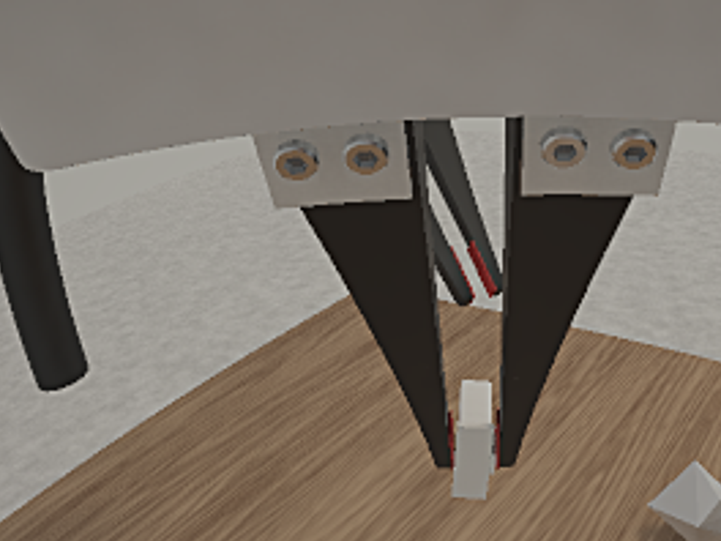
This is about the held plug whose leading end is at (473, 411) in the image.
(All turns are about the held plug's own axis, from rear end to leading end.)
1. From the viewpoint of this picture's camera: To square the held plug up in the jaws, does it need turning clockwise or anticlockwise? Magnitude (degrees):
6 degrees anticlockwise
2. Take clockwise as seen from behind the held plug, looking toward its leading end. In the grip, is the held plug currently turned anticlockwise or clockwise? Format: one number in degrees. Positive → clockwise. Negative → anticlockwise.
6
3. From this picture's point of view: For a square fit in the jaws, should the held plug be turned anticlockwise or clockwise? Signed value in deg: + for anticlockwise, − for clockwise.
6
